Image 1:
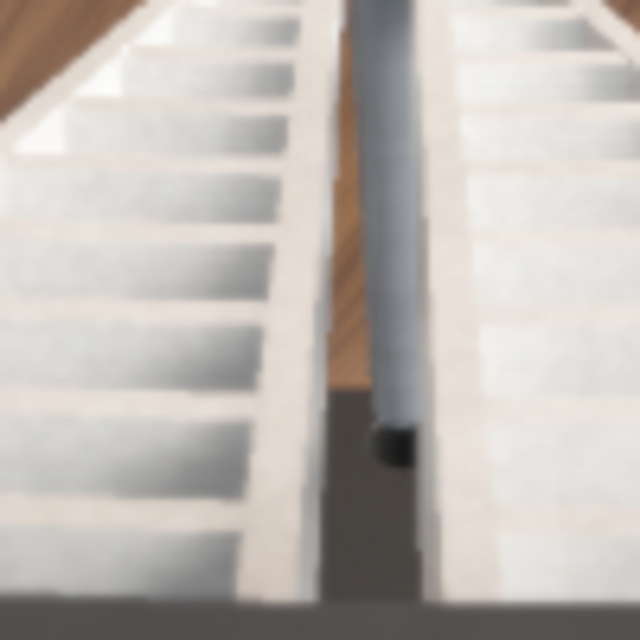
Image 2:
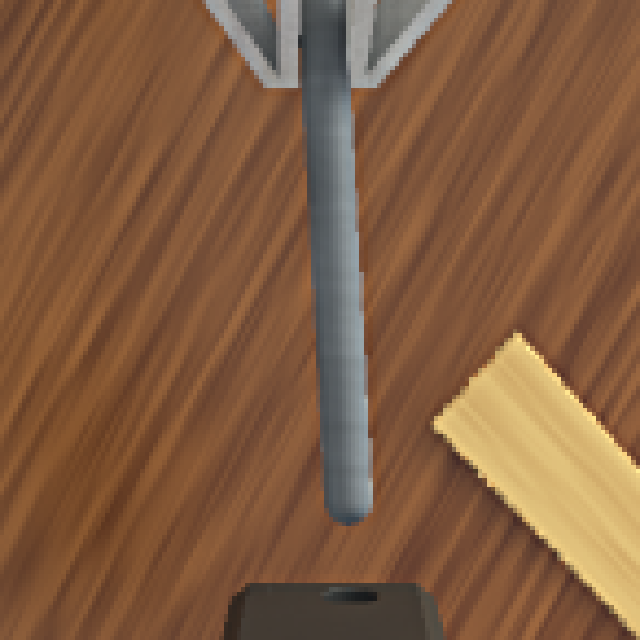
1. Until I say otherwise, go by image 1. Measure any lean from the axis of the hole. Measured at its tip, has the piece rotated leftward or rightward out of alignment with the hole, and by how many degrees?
Rightward, 3°

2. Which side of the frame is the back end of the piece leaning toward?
Left

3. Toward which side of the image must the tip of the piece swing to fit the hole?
Left

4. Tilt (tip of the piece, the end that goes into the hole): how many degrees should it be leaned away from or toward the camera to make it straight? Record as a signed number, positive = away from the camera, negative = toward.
7°

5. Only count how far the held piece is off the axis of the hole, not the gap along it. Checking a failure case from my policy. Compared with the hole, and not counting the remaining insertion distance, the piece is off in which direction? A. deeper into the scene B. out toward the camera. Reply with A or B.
B
